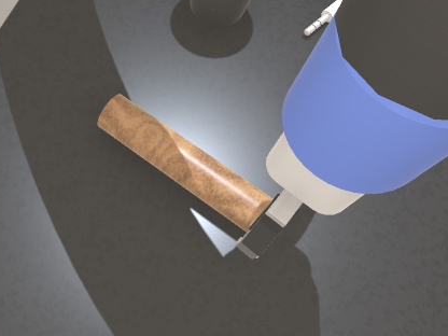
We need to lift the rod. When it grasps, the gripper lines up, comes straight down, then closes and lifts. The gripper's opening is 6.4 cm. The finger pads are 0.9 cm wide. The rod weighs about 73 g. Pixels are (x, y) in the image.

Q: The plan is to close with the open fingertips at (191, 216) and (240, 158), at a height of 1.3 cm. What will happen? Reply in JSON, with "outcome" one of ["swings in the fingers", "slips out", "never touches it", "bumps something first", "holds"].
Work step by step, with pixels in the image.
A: Way in: clear.
The fingers overlap it by 2.0 cm from their tips.
Width at the pads: 3.2 cm
Once gripped, the pads press on it head-on.
Weight: about 73 g
Center of mass: (182, 161), 3.3 cm horizontally from the middle of where it's gripped
The pads can hold that.
Answer: {"outcome": "holds"}
